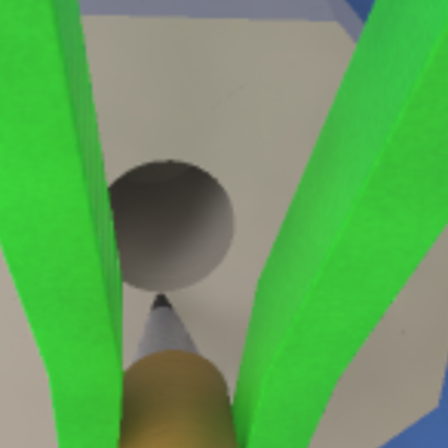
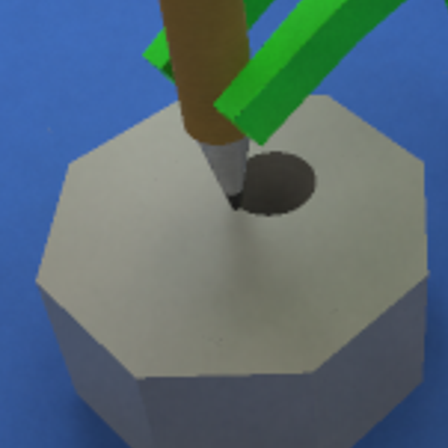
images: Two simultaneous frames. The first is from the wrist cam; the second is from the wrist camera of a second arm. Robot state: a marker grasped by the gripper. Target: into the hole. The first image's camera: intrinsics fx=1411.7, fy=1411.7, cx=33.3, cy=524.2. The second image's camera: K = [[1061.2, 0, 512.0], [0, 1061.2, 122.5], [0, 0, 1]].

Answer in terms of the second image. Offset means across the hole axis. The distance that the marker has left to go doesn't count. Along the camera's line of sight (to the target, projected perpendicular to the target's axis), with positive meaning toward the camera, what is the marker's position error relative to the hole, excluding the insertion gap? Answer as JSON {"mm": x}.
{"mm": 6.4}

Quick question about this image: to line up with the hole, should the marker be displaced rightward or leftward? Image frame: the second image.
It should be displaced rightward.

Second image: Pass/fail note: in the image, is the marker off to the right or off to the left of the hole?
Off to the left
